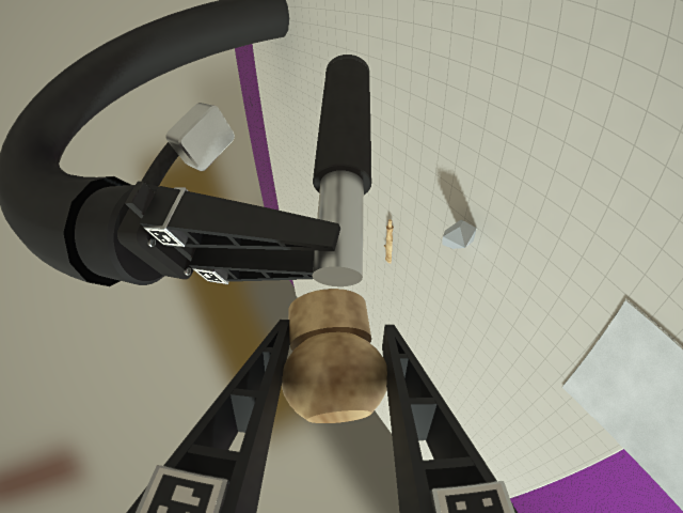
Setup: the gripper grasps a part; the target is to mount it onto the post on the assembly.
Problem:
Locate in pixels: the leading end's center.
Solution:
(327, 308)

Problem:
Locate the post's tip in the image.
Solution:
(337, 277)

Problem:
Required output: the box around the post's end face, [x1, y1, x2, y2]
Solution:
[312, 266, 362, 286]

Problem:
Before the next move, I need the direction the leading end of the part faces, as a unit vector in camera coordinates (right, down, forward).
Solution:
[-0.11, -0.80, 0.59]

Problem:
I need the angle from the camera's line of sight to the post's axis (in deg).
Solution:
67°

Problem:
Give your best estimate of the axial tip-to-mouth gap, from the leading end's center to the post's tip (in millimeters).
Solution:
14 mm

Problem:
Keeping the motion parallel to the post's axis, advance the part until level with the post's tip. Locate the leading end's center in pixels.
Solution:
(329, 277)

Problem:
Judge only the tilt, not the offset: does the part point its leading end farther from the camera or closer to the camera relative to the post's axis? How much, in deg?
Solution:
Farther, 10°

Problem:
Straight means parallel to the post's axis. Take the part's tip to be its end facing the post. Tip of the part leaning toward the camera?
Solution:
No

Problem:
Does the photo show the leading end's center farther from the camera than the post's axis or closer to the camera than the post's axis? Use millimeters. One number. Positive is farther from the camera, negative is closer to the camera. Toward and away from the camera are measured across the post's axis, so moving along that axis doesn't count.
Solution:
0

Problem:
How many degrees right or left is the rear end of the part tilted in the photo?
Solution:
8° right.
